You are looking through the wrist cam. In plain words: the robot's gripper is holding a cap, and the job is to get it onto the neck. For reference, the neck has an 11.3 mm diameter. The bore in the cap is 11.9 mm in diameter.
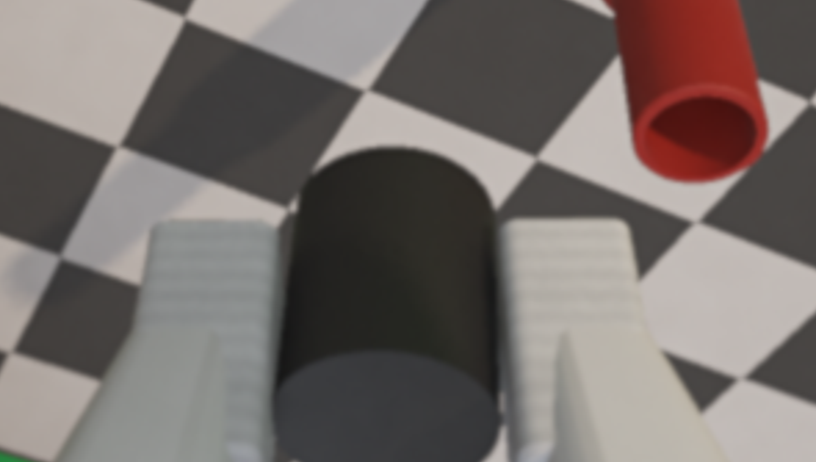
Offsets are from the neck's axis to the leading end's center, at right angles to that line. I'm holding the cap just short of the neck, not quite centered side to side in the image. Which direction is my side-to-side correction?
Rightward.
